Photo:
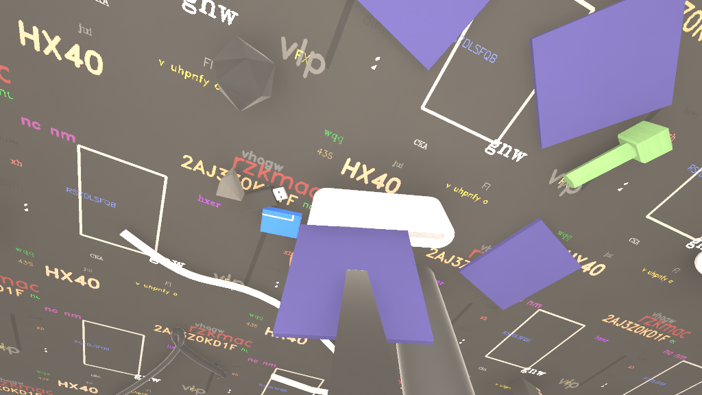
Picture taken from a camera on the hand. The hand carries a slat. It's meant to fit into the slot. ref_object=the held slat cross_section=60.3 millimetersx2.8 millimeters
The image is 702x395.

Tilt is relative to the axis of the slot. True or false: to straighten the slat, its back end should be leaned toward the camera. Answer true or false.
true
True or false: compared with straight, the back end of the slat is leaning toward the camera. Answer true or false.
false
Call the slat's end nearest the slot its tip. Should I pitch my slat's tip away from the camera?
Yes.
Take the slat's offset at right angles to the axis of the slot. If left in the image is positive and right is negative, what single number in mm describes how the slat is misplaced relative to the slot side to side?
+20.4 mm
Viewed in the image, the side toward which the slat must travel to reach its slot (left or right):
Right
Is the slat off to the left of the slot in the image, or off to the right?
It's off to the left.
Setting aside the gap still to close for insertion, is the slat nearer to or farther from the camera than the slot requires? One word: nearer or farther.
nearer
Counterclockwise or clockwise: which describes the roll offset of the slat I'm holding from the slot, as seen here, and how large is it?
Counterclockwise, 2°.
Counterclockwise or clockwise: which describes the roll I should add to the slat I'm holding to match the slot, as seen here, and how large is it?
Clockwise, 2°.
